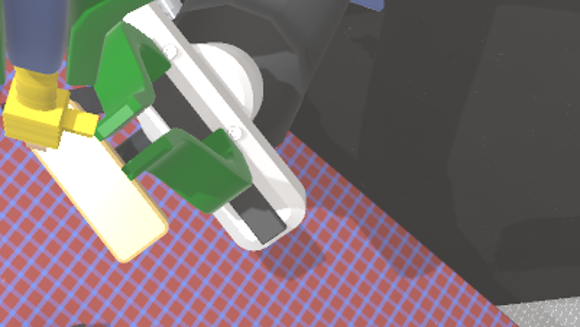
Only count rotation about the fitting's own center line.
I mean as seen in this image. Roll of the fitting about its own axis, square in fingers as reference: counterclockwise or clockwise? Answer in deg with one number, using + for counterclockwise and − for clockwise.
-15

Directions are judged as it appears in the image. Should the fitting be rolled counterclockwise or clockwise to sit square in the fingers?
counterclockwise
